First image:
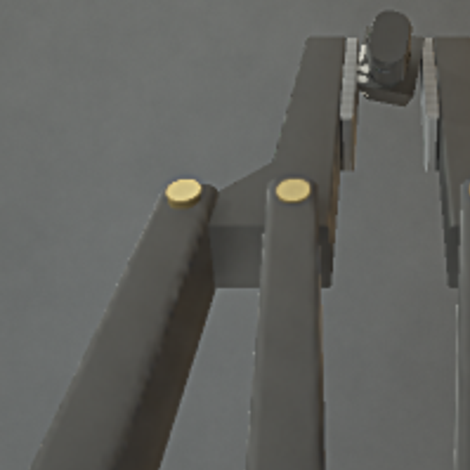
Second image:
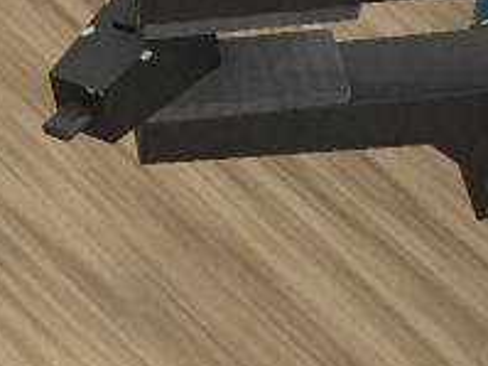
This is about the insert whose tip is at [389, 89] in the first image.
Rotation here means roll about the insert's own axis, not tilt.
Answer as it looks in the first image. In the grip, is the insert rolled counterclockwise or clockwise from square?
clockwise

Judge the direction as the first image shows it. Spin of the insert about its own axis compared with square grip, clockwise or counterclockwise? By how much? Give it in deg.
clockwise, 12°

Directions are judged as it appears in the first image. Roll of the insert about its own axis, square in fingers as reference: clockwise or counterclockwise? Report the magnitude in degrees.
clockwise, 12°

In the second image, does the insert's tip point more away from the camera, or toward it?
toward
